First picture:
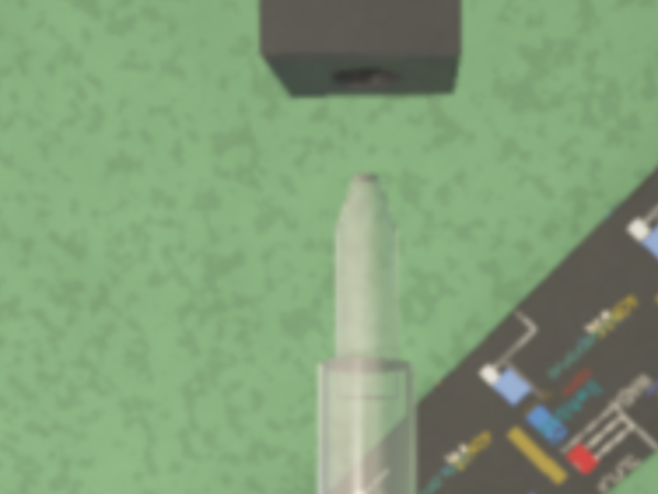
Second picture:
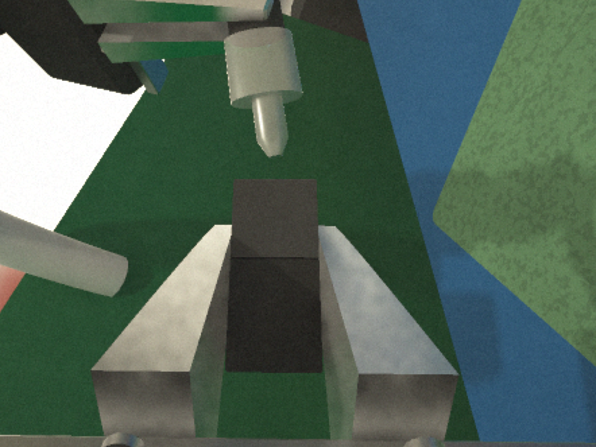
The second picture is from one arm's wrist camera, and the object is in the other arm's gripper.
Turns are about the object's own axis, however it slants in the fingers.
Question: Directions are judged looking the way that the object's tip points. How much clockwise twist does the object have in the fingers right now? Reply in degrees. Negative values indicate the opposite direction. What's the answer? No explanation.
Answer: 0
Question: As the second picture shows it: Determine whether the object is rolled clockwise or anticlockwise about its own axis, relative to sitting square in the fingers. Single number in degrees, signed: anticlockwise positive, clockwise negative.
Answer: 0
